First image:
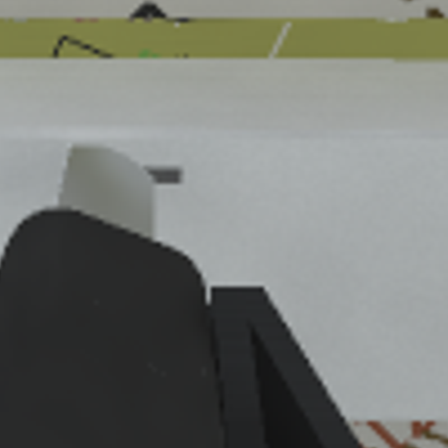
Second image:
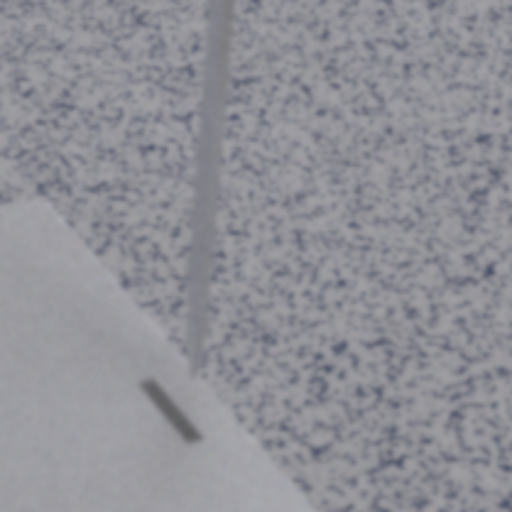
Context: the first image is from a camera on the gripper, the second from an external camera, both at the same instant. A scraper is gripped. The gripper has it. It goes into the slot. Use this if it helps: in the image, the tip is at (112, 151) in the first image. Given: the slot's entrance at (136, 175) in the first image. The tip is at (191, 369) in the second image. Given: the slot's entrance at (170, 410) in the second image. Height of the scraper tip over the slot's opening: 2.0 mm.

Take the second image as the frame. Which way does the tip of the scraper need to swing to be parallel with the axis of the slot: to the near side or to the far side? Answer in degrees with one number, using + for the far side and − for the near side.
3.0

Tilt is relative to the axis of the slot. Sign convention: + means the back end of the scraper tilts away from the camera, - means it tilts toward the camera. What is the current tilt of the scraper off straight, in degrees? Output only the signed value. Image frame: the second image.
+3.0

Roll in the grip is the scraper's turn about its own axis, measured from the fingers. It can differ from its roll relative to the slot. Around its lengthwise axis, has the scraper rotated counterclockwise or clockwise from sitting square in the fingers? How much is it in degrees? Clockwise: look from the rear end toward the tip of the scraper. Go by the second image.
Clockwise, 21.3°

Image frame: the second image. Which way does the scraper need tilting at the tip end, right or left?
Right

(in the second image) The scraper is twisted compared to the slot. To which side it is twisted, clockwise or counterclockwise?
Clockwise

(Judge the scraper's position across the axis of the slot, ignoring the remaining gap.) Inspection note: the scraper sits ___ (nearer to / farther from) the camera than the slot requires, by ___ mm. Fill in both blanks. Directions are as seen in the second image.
Farther from, 5 mm

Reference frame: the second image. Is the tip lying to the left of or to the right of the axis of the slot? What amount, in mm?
Right, 2 mm

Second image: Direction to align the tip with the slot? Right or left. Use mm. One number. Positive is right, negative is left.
-2
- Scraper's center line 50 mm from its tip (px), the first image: (101, 255)
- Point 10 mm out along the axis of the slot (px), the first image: (138, 197)
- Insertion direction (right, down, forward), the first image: [0.01, -0.26, 0.97]
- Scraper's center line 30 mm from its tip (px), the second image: (214, 97)
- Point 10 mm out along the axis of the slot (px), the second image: (172, 326)
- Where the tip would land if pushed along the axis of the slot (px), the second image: (191, 385)
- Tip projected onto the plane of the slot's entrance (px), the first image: (112, 147)
